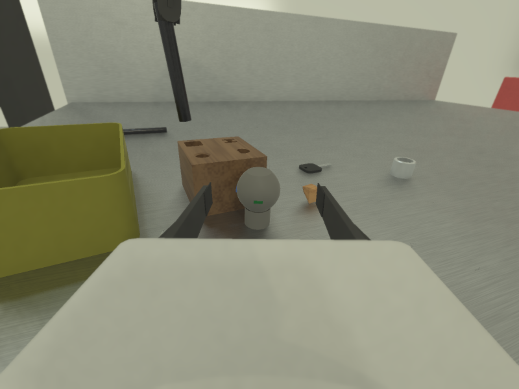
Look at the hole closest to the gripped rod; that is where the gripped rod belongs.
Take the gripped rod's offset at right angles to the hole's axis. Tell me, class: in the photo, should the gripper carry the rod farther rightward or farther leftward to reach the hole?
It should carry it farther rightward.
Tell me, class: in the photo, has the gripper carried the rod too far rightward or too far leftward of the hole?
It has carried it too far leftward.
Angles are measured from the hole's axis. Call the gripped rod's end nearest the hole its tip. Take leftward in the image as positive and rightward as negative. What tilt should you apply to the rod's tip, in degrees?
6°
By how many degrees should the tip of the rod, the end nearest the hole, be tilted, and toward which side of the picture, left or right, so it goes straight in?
6° to the left
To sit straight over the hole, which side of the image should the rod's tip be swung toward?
Left
